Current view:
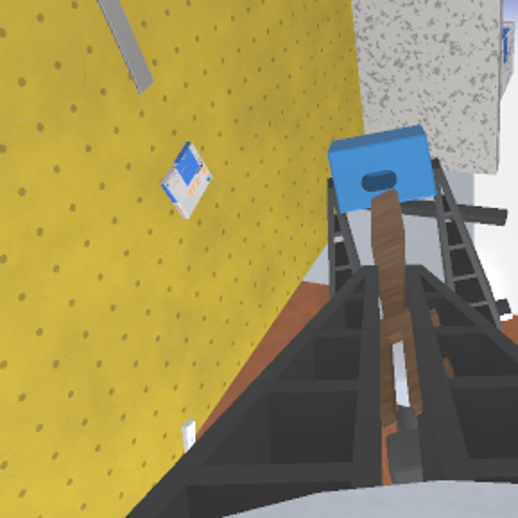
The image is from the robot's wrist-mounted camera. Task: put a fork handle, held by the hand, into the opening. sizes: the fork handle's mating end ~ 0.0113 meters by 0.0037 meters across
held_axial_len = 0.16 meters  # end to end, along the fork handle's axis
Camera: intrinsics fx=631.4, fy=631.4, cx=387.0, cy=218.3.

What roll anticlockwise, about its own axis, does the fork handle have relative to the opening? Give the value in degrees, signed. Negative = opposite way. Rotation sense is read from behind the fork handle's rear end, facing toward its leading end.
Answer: 15

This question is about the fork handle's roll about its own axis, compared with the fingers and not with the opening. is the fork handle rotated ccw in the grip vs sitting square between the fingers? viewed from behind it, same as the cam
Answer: yes
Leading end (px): (384, 195)
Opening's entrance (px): (379, 181)
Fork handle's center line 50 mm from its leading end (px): (387, 228)
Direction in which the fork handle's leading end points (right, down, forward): [-0.02, -0.25, 0.97]
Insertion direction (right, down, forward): [-0.02, -0.26, 0.97]

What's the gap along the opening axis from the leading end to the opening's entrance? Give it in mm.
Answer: Hard to tell from nearly end-on: about 18 to 48 mm. A look from the side would help.
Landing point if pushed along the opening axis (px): (383, 180)
